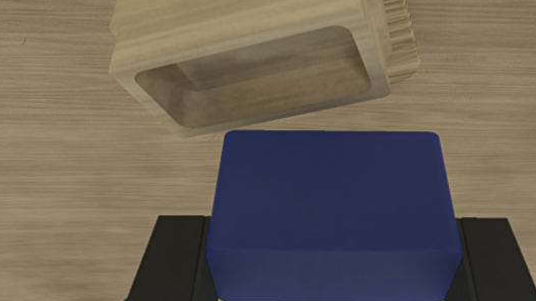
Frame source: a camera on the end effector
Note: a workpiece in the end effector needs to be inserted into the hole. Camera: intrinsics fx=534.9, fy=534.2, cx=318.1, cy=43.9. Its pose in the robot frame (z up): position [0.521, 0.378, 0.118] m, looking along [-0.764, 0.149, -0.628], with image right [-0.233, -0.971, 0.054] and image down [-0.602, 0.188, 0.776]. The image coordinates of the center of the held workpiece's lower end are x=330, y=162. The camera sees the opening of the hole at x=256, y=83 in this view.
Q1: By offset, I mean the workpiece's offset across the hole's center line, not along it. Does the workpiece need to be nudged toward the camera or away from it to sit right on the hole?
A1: Toward it
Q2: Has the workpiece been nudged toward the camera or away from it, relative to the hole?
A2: Away from it
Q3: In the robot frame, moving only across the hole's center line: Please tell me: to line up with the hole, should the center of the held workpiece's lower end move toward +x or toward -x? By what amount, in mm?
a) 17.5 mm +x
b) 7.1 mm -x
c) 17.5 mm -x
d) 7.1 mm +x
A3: a
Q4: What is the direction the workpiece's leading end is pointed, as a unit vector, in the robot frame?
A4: [-0.15, -0.02, -0.99]
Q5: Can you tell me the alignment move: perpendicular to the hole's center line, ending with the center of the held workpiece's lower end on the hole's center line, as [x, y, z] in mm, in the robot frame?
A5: [17.5, 12.3, 0.0]
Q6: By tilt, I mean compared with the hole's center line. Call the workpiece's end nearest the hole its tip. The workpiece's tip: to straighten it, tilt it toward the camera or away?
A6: Toward, by 8°.
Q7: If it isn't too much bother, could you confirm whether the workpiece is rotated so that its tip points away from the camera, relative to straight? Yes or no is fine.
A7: Yes
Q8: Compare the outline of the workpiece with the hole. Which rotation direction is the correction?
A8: Counterclockwise
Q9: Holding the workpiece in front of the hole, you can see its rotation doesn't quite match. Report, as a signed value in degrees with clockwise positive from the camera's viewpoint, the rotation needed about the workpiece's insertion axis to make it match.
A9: -18 degrees
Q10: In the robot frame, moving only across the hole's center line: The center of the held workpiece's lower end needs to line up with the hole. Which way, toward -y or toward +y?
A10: +y
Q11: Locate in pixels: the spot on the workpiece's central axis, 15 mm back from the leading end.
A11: x=331, y=222
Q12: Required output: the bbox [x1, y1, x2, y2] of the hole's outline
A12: [127, 22, 374, 130]
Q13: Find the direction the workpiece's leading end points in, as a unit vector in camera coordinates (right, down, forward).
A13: [0.00, -0.68, 0.73]
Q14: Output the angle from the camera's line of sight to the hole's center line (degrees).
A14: 55
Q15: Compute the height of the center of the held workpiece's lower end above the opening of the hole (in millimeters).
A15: 13.3
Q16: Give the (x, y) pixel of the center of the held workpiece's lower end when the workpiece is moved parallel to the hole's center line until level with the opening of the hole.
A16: x=327, y=113
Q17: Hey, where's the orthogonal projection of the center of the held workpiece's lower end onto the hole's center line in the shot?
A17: x=255, y=135
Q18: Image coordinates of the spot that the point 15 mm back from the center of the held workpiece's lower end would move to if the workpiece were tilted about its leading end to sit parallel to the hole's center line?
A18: x=335, y=226
